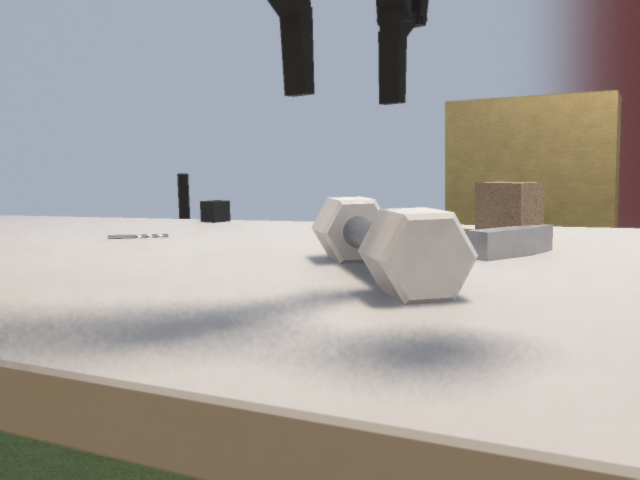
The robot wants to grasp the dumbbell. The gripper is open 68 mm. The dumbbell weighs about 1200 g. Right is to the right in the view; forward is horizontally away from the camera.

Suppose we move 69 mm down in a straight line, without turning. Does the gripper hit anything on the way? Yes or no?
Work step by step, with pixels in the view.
Path of the gripper's tip: (349, 99) to (351, 234)
Height above the table: 106 mm to 37 mm
After 59 mm, a finger hits the dumbbell at (400, 210).
Answer: Yes
